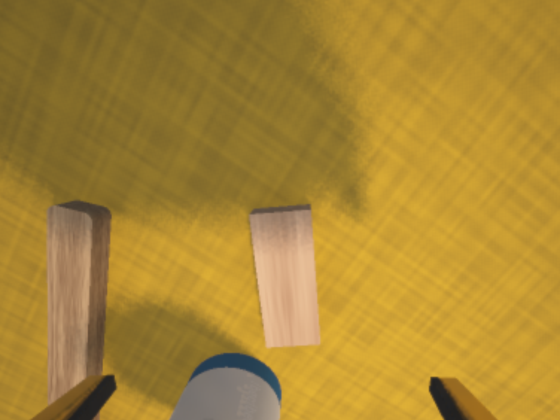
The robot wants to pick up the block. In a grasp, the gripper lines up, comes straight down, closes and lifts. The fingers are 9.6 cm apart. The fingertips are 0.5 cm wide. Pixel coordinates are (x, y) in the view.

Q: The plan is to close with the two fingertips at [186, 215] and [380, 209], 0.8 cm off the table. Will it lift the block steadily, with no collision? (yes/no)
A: yes
